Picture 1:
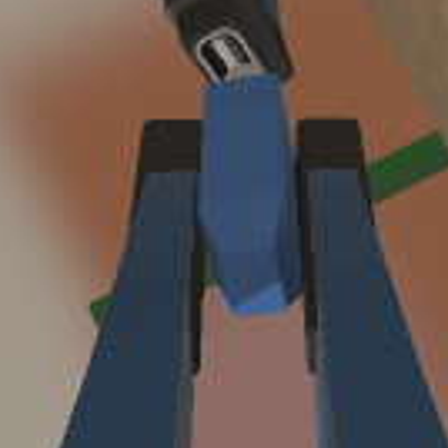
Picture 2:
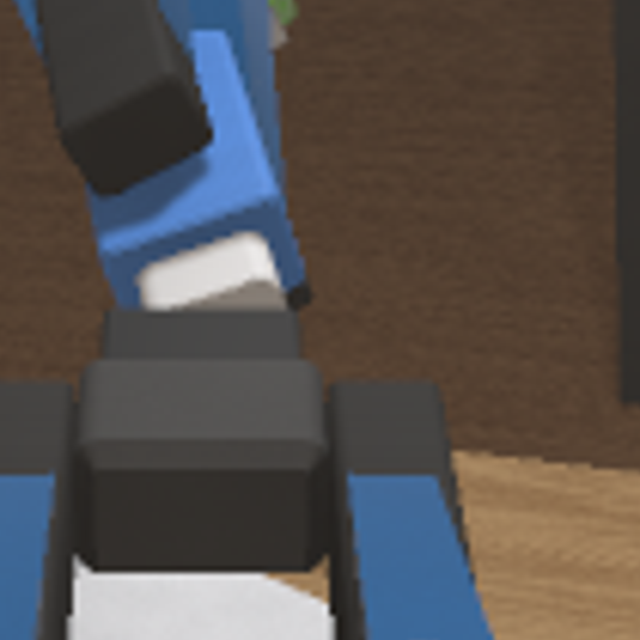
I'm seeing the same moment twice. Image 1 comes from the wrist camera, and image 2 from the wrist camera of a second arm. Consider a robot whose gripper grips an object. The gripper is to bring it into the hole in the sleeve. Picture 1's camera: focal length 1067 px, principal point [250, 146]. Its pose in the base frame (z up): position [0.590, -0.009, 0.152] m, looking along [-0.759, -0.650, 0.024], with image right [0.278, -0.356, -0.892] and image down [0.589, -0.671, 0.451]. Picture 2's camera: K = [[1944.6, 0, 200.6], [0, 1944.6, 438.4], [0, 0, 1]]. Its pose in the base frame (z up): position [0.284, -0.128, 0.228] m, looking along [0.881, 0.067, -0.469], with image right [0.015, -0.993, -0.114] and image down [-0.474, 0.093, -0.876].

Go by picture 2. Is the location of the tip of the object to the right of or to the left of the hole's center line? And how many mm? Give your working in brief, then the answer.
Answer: Tip at [217, 320], hole at [201, 357]
Gap along the axis ≈ 8.5 mm
Pushed straight in, it lands at [218, 370]
Its miss has a component of 17.2 px to the right
Scale that way ≈ 11.08 px/mm
Offset = 17.2 / 11.08 = 1.6 mm
So: right, 1.6 mm
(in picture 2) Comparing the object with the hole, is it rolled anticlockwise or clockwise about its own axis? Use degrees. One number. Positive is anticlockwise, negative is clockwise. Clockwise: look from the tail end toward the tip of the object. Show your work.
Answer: Across its tip, its midline runs from [152, 342] to [283, 297]
Matched to the hole, that would run from [148, 326] to [286, 314]
So it's rolled about 18° clockwise
So: -18
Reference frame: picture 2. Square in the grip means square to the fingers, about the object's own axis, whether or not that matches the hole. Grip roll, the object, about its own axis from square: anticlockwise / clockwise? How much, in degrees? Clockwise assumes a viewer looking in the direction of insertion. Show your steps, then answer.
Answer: Across its tip, its midline runs from [152, 342] to [283, 297]
Square in the fingers, that would run from [157, 350] to [279, 289]
So it's rolled about 10° anticlockwise
So: anticlockwise, 10°
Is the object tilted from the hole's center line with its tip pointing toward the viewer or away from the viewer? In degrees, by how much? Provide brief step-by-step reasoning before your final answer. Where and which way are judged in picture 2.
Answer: Tip at [217, 320]
20 mm back along its center line: [186, 201]
If it were straight, that would be at [216, 216]
The difference has a component of 16.4 px toward the viewer
At about 8.65 px/mm, that's 16.4 / 8.65 = 1.9 mm
Its tail end leans asin(1.9 / 20) = 5° that way, so its tip points away from the viewer
So: away, 5°
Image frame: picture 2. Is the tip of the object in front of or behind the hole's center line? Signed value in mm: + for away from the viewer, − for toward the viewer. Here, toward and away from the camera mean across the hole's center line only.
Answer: +1.4
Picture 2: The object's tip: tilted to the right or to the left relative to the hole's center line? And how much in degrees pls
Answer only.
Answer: right, 9°
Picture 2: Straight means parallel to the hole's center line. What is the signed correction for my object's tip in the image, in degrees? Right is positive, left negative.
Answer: -9°
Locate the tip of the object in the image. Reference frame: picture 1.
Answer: [250, 96]
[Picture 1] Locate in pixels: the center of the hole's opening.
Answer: [231, 64]
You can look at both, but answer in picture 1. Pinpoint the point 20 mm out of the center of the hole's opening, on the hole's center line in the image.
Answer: [249, 138]
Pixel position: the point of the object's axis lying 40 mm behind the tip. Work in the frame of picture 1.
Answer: [252, 255]
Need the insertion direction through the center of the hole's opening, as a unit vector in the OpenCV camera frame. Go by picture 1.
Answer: [-0.16, -0.64, 0.75]
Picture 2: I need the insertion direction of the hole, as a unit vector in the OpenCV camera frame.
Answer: [0.00, 0.58, -0.81]
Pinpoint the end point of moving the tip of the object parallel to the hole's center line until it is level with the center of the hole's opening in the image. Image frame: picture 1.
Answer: [242, 66]
